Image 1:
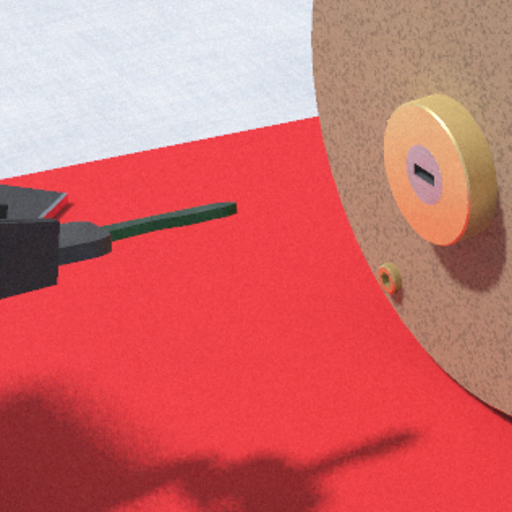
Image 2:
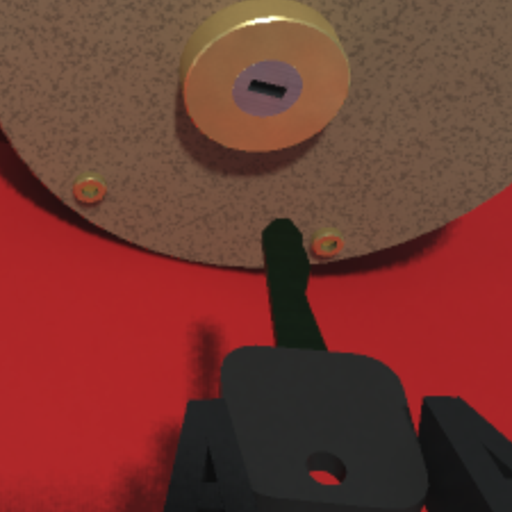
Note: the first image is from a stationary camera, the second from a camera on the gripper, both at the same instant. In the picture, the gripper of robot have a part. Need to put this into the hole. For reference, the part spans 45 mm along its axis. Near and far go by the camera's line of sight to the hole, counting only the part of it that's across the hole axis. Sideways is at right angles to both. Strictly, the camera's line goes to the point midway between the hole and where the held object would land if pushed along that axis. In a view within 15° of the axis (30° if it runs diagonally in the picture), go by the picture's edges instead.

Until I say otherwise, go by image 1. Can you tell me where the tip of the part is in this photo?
(235, 207)
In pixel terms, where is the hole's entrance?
(424, 174)
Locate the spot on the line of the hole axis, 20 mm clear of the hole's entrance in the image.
(338, 205)
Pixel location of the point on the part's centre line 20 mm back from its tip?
(128, 229)
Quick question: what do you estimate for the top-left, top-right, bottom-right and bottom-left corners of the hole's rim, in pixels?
(414, 162), (434, 175), (434, 187), (414, 173)
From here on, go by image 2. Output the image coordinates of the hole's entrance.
(267, 88)
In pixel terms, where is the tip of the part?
(282, 223)
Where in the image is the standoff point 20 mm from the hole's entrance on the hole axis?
(293, 164)
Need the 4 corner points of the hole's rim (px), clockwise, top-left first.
(252, 78), (287, 87), (282, 98), (246, 89)
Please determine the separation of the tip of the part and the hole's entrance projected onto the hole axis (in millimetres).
37.9
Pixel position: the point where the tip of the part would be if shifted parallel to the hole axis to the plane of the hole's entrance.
(234, 68)
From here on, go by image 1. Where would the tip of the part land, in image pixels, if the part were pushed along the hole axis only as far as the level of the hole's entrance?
(403, 150)
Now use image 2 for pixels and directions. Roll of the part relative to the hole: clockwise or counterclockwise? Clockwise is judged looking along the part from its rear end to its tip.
counterclockwise
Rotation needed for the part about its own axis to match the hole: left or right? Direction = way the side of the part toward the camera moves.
right
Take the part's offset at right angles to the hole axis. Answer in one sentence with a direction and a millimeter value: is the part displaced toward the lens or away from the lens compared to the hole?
It is displaced 6.4 mm toward the lens.
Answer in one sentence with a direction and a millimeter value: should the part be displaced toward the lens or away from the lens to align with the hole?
It should be displaced 6.4 mm away from the lens.
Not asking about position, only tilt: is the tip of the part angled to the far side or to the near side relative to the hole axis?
far side
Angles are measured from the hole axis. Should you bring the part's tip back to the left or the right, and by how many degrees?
The left, 5°
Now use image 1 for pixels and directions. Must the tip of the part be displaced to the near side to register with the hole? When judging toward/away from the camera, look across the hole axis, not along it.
yes
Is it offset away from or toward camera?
Away
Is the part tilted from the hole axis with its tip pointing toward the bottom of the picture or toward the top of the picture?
down
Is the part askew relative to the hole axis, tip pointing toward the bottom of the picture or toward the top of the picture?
down
